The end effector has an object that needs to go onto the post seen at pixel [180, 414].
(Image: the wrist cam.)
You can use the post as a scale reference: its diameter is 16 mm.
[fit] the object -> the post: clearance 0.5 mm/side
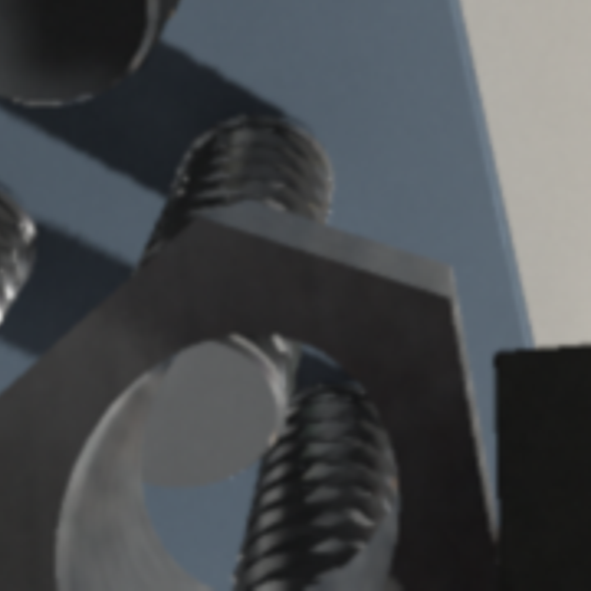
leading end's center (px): (277, 439)
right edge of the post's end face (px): (274, 429)
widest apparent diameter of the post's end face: 195 px
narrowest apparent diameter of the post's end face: 150 px
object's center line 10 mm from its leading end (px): (245, 495)
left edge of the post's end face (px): (83, 399)
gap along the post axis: 10.4 mm
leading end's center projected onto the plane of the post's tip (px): (305, 314)
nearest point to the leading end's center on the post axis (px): (134, 553)
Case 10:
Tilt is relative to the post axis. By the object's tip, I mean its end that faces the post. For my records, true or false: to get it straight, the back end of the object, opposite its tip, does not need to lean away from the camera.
False
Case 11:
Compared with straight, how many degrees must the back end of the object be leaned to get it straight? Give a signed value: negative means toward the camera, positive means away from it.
+33.2°
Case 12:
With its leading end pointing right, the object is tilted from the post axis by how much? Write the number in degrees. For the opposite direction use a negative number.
7.9
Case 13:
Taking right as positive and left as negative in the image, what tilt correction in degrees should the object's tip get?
-7.9°
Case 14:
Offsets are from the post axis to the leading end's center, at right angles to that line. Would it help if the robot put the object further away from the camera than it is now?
Yes
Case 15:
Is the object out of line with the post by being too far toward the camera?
Yes
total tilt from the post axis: 34.1°
